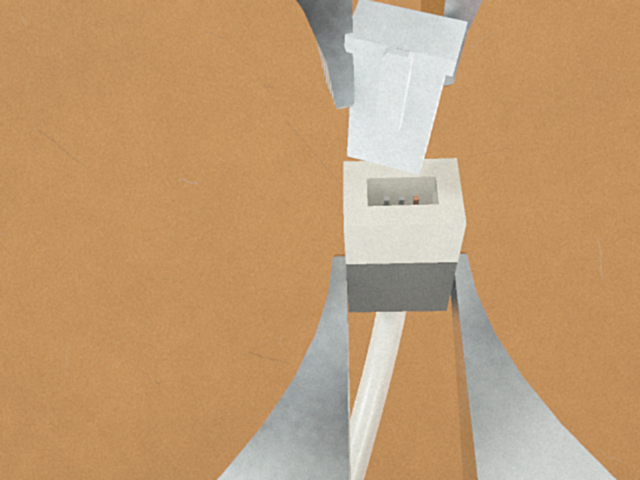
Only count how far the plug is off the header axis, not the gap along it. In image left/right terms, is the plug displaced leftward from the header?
Yes
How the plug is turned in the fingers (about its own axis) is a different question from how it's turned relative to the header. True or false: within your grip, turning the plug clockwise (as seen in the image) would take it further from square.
True
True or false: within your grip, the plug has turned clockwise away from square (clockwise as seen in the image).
True
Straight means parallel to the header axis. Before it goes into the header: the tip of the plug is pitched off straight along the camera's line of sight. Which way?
Away from the lens
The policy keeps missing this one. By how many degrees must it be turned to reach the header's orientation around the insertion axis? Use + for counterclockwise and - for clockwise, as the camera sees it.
17°
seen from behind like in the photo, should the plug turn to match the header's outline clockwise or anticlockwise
anticlockwise
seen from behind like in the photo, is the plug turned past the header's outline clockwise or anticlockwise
clockwise
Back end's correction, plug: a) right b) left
b
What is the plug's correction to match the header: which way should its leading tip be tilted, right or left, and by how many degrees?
Right, 4 degrees
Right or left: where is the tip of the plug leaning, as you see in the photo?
left
